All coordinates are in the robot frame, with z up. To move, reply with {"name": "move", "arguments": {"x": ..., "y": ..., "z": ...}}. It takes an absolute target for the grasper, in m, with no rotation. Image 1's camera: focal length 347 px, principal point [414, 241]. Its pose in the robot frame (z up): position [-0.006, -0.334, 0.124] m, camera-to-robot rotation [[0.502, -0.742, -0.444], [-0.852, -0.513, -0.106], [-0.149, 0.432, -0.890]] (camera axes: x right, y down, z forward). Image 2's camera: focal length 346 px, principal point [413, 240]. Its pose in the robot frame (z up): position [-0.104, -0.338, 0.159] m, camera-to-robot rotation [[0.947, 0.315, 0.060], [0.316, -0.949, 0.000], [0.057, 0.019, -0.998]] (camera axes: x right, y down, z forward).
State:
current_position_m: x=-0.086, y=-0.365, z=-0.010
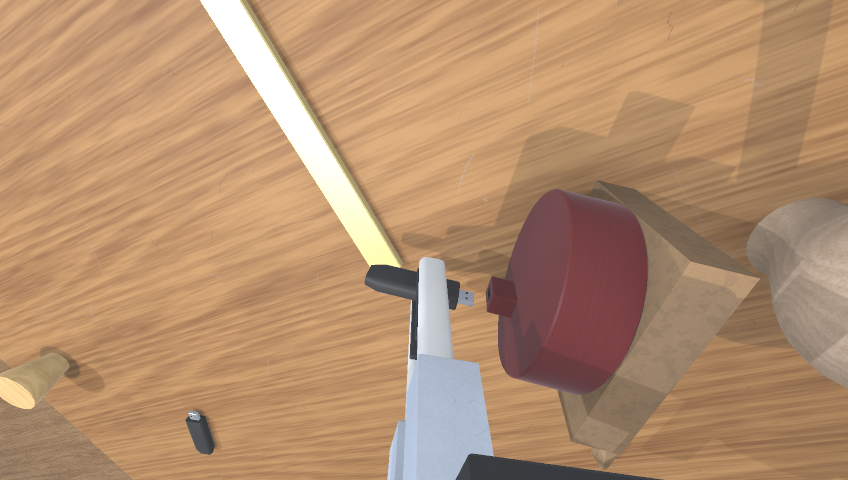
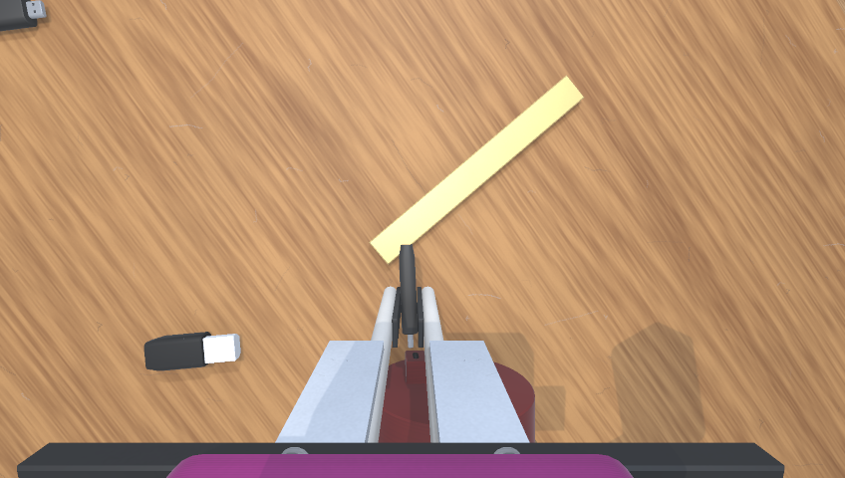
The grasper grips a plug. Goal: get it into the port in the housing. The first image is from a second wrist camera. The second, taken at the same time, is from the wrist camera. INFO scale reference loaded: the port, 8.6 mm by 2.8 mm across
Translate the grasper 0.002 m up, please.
{"name": "move", "arguments": {"x": -0.086, "y": -0.365, "z": -0.008}}
